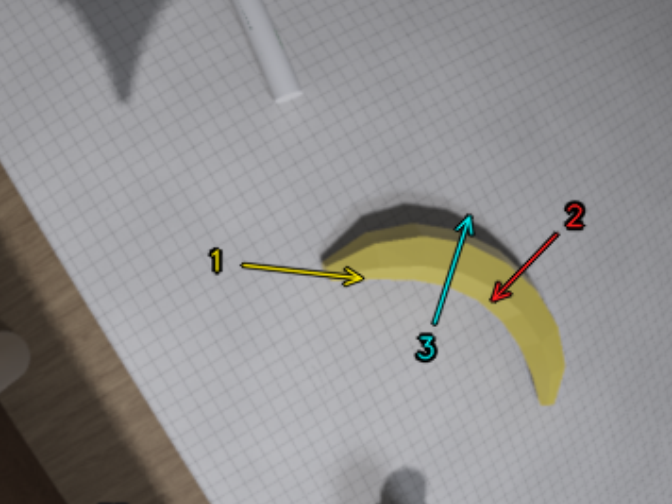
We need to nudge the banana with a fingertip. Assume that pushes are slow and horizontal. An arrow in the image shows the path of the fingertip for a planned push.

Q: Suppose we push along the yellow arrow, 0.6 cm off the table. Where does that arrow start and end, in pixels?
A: From [243, 265] to [360, 278]

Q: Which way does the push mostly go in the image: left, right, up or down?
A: right

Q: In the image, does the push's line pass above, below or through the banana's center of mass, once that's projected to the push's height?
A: Through it

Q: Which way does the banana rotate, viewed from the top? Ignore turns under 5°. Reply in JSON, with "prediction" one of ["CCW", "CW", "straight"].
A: {"prediction": "straight"}
